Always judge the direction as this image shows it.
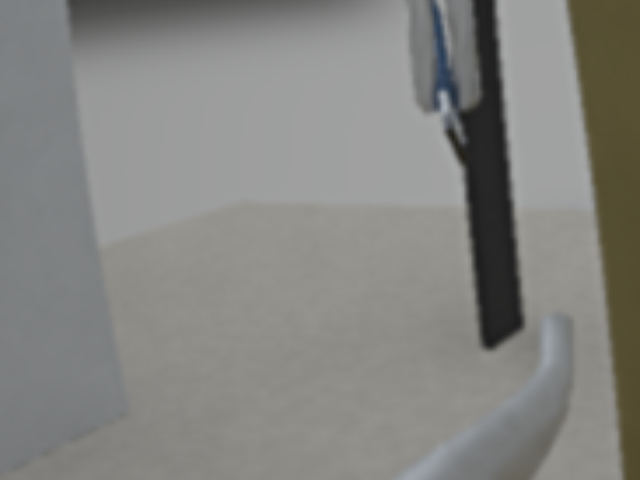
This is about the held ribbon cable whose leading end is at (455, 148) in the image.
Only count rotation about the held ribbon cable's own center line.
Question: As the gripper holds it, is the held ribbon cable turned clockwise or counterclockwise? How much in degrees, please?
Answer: counterclockwise, 16.6°
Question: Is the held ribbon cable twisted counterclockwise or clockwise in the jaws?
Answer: counterclockwise
